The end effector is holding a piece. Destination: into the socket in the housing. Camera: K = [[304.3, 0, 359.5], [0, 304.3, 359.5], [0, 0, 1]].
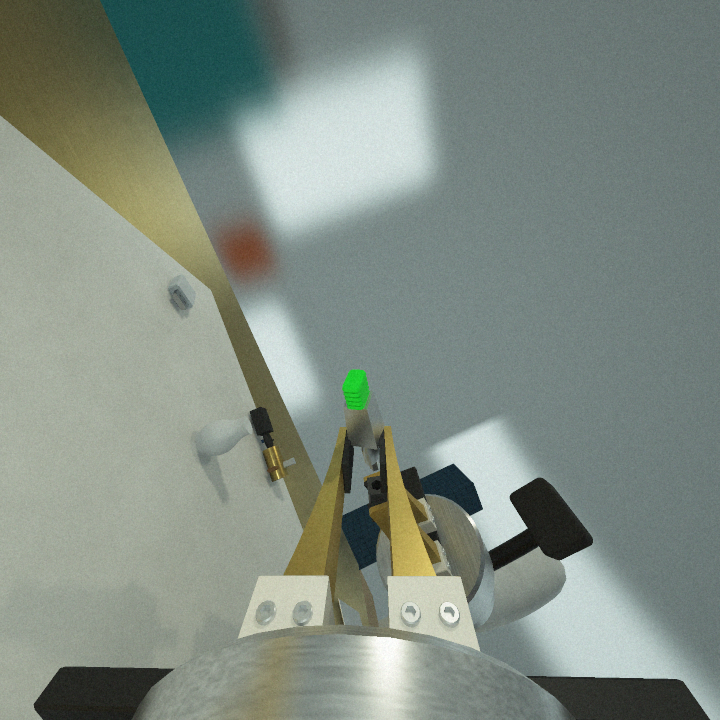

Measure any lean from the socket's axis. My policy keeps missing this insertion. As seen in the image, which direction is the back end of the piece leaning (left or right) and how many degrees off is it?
Left, 6 degrees

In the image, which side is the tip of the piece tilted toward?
Right

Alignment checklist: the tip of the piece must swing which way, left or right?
left

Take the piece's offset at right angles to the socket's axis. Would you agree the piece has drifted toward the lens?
No

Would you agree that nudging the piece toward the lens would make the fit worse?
No
